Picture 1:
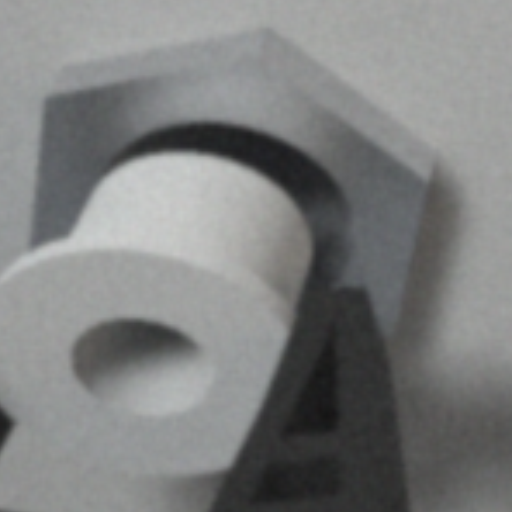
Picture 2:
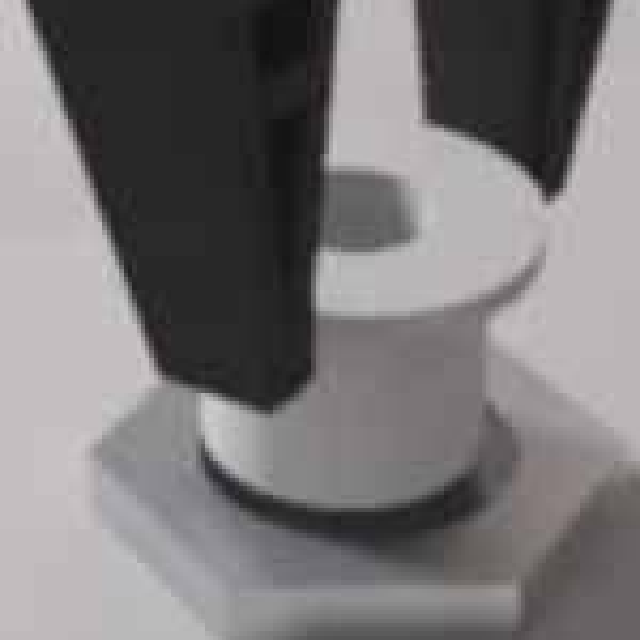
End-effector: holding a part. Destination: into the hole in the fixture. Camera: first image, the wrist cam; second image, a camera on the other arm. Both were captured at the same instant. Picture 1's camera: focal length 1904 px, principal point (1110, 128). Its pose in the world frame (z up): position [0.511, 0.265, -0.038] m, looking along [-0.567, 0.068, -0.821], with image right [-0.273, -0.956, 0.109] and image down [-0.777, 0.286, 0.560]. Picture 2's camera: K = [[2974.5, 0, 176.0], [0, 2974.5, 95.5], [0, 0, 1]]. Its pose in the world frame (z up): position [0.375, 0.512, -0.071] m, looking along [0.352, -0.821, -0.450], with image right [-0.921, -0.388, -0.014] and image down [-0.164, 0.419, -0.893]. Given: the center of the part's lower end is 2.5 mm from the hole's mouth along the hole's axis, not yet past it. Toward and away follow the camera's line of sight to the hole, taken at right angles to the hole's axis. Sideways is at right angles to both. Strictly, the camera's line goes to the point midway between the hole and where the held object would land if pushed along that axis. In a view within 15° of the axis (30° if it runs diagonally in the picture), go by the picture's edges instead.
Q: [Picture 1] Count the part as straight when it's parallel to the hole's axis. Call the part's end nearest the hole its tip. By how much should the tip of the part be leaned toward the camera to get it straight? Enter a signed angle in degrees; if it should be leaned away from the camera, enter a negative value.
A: -2°
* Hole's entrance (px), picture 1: (228, 221)
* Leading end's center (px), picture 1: (200, 237)
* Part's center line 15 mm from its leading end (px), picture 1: (148, 354)
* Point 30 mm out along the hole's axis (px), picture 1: (121, 458)
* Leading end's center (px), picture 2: (341, 425)
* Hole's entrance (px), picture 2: (358, 446)
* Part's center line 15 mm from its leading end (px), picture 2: (350, 230)
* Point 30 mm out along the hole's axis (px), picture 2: (365, 42)
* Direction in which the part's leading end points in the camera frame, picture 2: [-0.01, 0.88, 0.47]
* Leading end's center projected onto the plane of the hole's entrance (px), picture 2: (341, 456)
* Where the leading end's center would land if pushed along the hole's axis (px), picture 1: (208, 220)
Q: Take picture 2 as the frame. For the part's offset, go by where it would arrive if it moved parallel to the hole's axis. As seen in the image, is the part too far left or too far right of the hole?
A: Too far left
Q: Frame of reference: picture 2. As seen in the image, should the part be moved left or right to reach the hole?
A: Right
